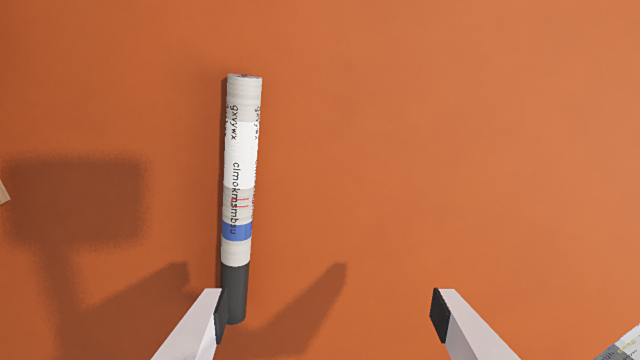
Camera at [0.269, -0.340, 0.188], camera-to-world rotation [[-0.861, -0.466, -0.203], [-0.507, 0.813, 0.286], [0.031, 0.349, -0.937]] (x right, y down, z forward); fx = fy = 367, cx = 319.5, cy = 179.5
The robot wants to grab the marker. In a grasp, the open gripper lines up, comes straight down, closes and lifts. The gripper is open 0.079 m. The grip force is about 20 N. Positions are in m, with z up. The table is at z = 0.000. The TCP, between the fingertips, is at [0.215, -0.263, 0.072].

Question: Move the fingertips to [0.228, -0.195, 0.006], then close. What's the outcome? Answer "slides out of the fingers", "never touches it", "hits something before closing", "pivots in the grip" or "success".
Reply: success
